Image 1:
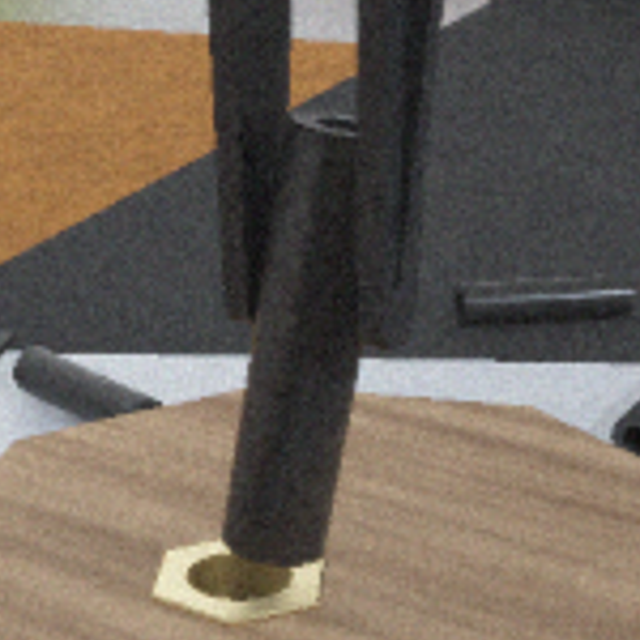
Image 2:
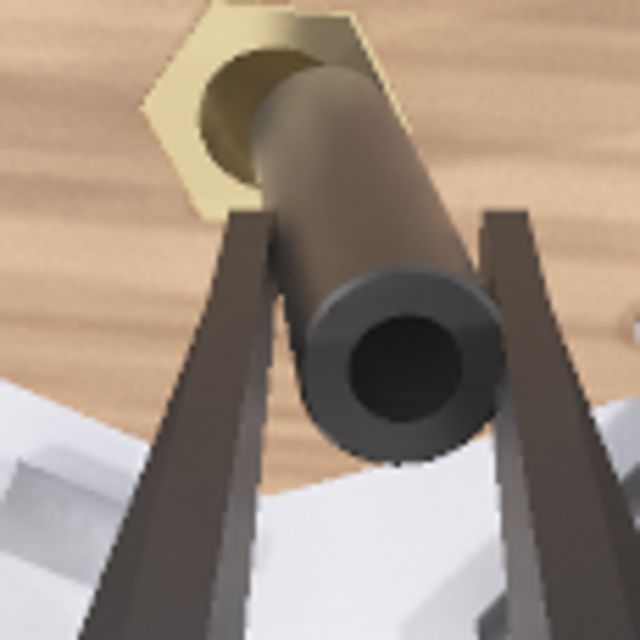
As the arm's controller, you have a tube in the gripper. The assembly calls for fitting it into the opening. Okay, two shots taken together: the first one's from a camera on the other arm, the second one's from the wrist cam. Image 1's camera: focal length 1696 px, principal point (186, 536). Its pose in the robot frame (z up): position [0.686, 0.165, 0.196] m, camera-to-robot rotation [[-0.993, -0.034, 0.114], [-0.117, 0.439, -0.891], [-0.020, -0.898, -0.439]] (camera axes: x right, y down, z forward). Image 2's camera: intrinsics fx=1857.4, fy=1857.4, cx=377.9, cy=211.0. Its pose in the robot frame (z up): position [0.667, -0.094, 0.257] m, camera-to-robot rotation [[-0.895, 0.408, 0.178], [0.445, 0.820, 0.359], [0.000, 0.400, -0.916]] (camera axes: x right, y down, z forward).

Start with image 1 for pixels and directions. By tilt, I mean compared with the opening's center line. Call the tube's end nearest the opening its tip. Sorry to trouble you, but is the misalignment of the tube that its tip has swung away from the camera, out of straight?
No
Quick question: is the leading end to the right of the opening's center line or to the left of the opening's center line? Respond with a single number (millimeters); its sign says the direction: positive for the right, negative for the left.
4.5
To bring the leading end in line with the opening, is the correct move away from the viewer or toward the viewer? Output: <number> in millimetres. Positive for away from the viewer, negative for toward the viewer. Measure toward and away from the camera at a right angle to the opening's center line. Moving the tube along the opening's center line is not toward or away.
2.4
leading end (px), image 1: (272, 543)
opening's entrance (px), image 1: (239, 575)
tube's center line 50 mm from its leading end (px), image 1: (337, 177)
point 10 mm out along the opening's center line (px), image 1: (239, 509)
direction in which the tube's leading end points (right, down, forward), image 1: [-0.14, 0.90, 0.41]
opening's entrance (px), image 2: (275, 120)
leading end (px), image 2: (326, 140)
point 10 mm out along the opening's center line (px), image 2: (269, 159)
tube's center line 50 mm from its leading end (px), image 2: (393, 333)
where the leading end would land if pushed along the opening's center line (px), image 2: (327, 117)
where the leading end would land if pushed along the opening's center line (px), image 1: (272, 583)
